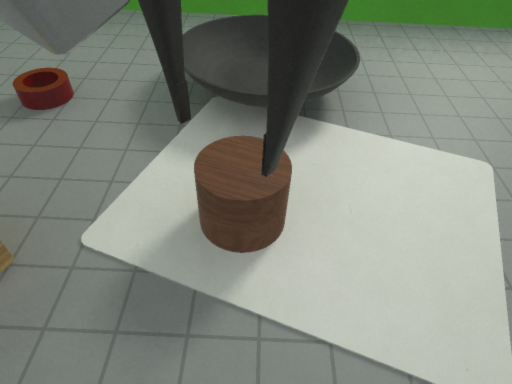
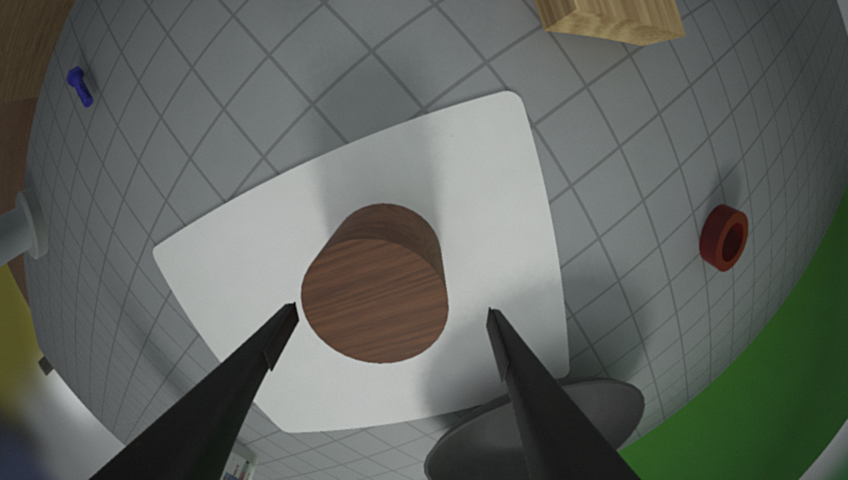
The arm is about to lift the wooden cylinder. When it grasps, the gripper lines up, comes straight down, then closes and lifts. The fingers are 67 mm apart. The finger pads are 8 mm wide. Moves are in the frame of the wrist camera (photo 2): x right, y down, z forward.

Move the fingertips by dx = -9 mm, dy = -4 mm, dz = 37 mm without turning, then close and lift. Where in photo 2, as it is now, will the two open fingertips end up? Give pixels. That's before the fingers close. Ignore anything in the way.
[311, 284] and [452, 288]

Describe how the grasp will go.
It's held firmly, and lifts cleanly.

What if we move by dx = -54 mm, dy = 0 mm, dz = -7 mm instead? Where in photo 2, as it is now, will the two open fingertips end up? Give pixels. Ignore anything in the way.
[178, 302] and [326, 320]

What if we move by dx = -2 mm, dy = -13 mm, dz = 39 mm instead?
[325, 265] and [466, 268]

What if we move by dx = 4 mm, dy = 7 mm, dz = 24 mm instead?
[329, 314] and [484, 317]
